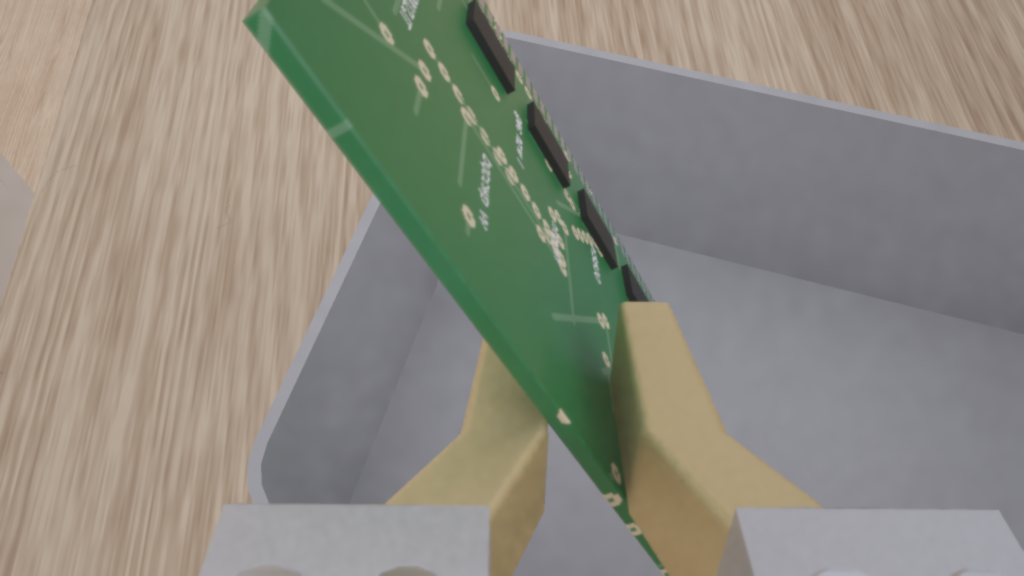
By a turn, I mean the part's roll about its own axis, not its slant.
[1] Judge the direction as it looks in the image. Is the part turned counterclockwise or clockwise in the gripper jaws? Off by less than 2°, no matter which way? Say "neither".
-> Counterclockwise
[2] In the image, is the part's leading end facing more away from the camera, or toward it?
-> Away
